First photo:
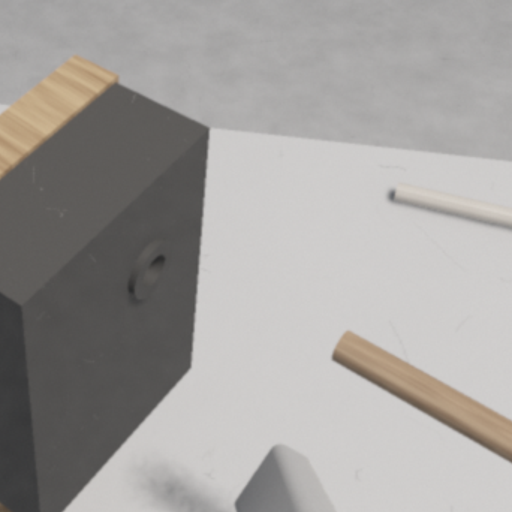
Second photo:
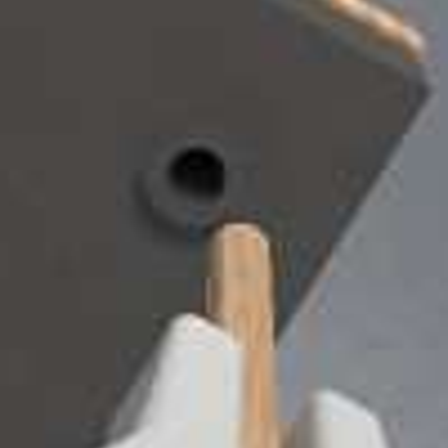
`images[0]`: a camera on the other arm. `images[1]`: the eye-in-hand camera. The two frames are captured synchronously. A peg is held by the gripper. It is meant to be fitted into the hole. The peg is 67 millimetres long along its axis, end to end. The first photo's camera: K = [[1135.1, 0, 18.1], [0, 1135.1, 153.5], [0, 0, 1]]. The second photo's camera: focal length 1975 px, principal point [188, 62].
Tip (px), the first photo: [340, 345]
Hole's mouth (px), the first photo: [154, 270]
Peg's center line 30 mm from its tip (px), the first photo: [487, 428]
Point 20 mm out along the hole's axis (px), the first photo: [232, 316]
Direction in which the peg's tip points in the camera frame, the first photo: [-0.75, -0.42, 0.51]
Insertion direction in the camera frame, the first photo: [-0.75, -0.42, 0.51]
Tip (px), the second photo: [238, 252]
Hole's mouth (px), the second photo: [197, 176]
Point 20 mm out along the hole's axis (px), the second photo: [193, 218]
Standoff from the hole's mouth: 42.3 mm
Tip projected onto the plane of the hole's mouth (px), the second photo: [238, 157]
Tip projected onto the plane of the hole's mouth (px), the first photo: [164, 246]
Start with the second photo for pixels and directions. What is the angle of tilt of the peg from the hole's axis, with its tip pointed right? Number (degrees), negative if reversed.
0
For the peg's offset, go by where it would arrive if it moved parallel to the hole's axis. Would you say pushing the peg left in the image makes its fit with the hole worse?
No
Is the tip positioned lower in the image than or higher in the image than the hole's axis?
Higher
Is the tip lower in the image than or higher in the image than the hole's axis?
Higher
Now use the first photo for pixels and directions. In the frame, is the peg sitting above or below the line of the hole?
Above
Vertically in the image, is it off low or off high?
High
